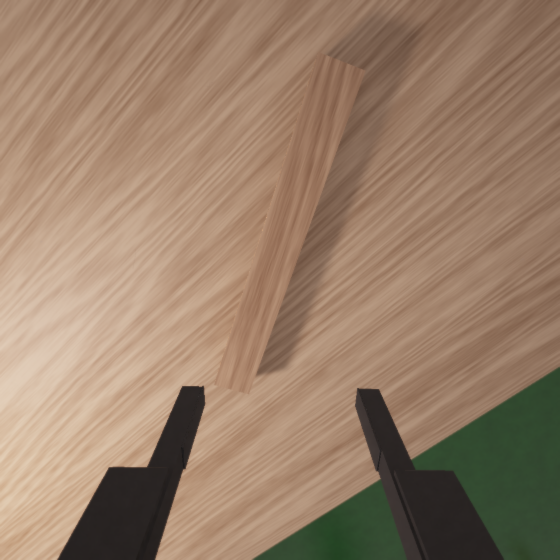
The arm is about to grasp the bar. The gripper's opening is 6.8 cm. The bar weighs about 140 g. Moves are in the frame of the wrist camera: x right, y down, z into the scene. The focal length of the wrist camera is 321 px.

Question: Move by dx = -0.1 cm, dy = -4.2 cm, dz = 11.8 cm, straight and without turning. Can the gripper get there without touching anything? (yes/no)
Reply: yes

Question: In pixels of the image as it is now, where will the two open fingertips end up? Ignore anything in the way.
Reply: (237, 291) and (320, 293)
